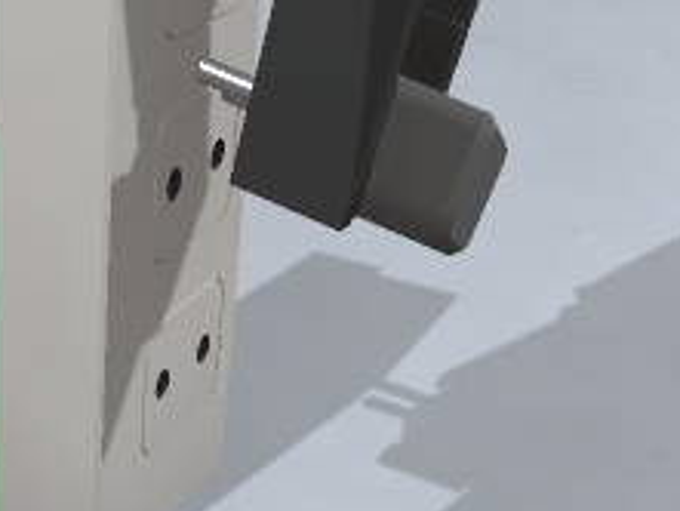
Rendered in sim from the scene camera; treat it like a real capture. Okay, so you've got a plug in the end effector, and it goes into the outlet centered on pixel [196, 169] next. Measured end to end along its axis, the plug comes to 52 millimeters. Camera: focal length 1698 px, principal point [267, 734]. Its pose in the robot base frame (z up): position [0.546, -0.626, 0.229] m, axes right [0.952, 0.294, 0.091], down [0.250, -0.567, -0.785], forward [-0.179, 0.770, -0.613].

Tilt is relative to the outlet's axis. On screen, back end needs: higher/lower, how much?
Higher, 9°
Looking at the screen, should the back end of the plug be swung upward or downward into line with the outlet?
upward
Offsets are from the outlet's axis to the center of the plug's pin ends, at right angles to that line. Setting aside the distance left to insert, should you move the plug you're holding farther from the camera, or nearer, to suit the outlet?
Farther
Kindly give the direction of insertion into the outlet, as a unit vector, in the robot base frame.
[-0.99, 0.11, 0.00]
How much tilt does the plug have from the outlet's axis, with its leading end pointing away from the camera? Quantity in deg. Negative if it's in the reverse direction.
-5
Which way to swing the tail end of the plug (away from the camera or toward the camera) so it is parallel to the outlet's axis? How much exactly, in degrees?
Toward, 5°
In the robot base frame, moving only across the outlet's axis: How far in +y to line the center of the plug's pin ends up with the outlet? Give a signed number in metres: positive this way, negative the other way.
0.004
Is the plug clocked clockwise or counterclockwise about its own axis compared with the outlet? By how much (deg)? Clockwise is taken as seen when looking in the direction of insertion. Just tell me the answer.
Clockwise, 26°
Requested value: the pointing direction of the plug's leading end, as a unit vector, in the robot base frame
[-0.98, 0.08, 0.18]
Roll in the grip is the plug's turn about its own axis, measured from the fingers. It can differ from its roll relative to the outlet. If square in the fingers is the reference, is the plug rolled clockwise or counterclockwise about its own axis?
Clockwise
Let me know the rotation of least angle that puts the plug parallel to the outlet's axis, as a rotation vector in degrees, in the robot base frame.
[-1, -10, -2]
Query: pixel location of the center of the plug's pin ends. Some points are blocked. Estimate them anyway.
[213, 78]
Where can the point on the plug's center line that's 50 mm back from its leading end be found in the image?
[467, 187]
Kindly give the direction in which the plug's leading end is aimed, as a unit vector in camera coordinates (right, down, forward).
[-0.90, -0.43, 0.12]
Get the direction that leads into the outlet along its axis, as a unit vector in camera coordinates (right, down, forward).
[-0.91, -0.31, 0.26]
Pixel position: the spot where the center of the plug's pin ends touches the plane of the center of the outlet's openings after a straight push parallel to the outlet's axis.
[194, 74]
